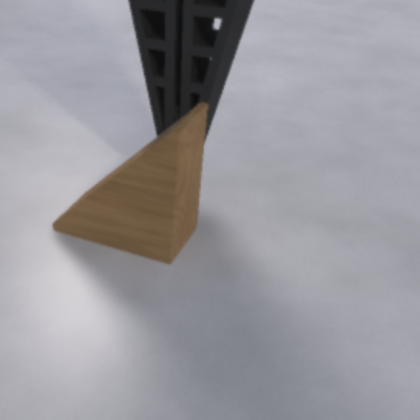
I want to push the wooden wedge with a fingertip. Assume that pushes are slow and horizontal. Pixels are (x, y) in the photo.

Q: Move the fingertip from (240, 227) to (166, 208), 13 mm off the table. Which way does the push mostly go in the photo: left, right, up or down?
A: left

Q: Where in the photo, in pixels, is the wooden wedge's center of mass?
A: (143, 193)

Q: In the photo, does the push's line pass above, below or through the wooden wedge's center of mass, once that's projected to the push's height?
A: Through it

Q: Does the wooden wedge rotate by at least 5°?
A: No
